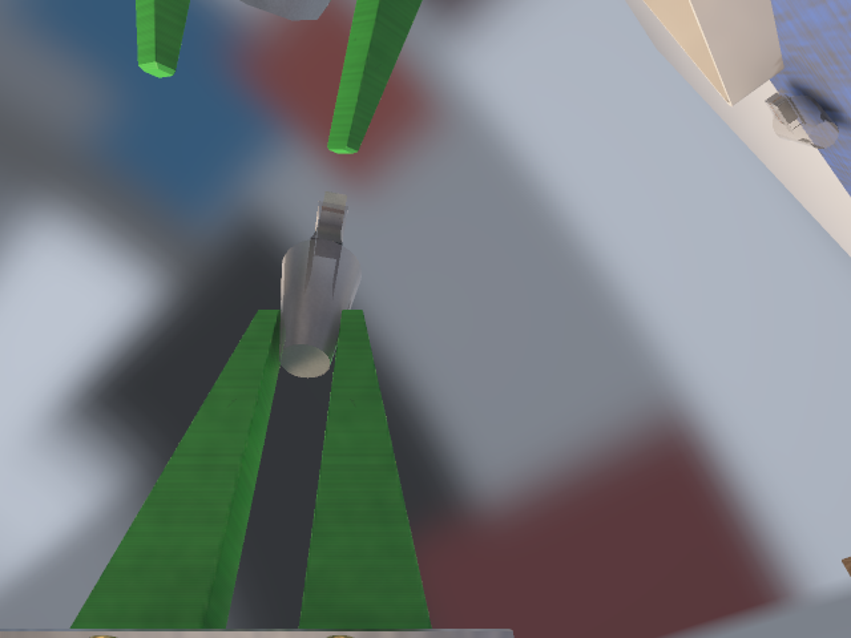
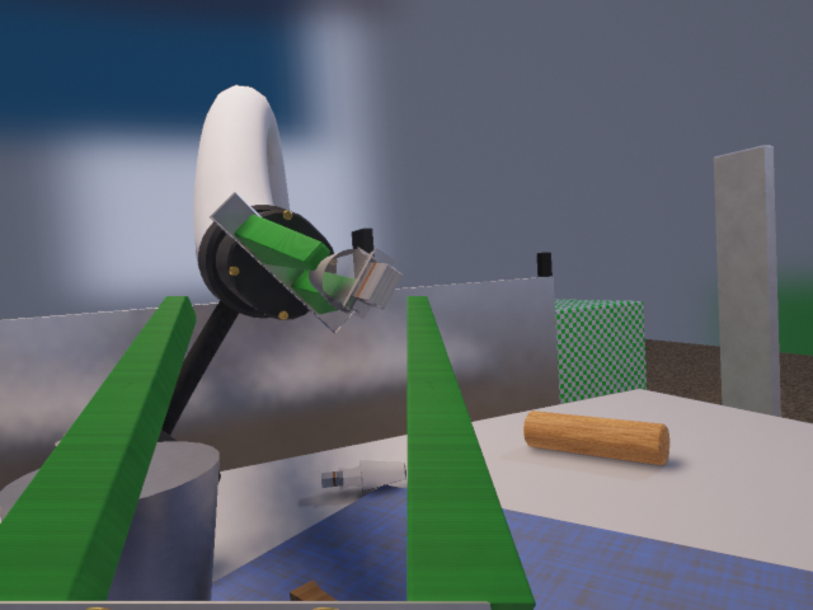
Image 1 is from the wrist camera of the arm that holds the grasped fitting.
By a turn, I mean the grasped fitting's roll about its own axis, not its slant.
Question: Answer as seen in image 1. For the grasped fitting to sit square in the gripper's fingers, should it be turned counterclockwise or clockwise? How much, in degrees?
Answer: 13 degrees counterclockwise

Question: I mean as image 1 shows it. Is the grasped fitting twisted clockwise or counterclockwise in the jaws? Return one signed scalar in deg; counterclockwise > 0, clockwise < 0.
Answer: -13

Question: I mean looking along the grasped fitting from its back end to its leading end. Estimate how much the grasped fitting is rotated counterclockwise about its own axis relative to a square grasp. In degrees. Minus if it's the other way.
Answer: -13

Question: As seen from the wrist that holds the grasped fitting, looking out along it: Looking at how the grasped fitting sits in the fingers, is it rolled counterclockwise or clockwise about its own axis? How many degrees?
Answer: 13 degrees clockwise
